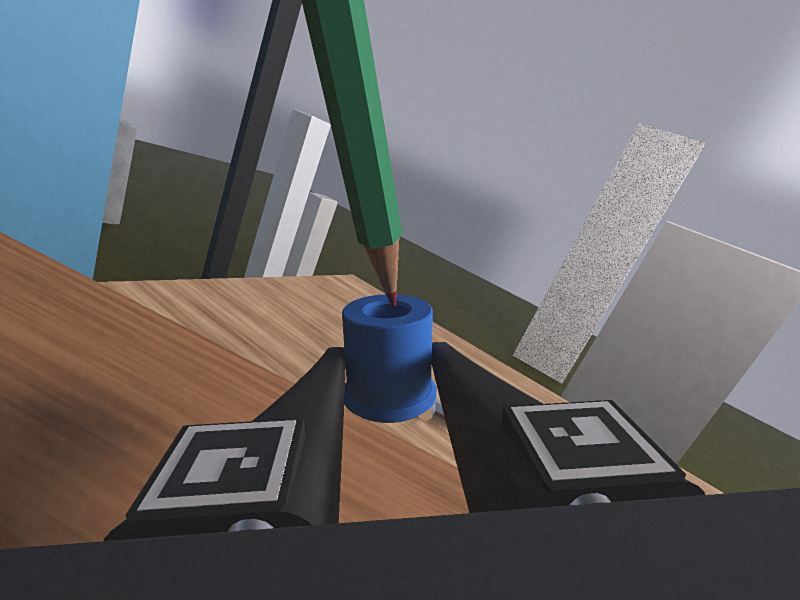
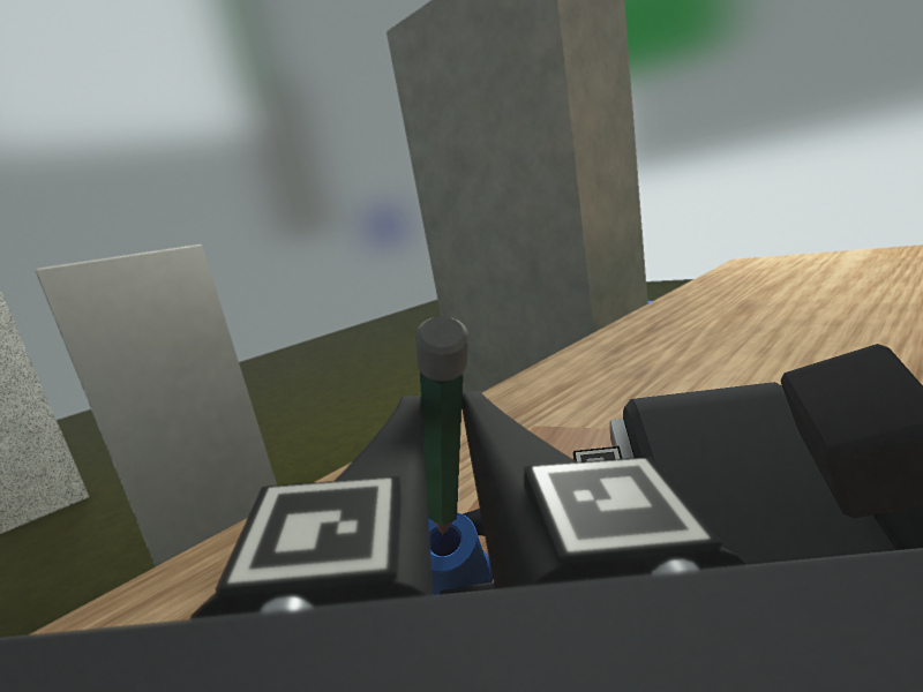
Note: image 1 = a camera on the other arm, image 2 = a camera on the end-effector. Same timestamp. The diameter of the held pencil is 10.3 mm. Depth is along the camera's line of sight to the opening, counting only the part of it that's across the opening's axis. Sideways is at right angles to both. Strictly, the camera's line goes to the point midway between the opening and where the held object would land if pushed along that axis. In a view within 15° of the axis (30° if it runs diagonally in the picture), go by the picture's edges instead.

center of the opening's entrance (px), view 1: (387, 308)
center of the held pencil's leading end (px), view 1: (393, 305)
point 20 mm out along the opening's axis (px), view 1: (385, 229)
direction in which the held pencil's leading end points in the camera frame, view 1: [0.16, 0.80, 0.58]
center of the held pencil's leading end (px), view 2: (443, 534)
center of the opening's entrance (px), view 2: (444, 539)
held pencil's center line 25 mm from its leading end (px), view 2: (443, 502)
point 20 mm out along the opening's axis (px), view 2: (430, 505)
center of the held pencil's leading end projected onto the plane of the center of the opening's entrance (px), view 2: (443, 535)
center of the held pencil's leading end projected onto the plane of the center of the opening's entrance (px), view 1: (393, 308)

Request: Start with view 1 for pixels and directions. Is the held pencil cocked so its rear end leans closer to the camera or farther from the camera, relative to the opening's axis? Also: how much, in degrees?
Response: 14° closer

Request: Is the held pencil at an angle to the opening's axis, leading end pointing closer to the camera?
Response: no

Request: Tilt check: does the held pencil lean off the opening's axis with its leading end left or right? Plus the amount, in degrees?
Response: 8° right

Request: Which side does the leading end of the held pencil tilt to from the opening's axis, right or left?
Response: right

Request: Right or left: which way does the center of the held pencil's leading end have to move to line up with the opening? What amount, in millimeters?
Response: 2 mm left

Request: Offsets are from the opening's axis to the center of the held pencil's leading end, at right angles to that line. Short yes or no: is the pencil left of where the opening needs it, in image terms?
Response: No

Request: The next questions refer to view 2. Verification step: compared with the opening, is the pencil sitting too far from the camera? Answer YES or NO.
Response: YES

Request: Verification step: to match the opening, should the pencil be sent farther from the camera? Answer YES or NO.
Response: NO
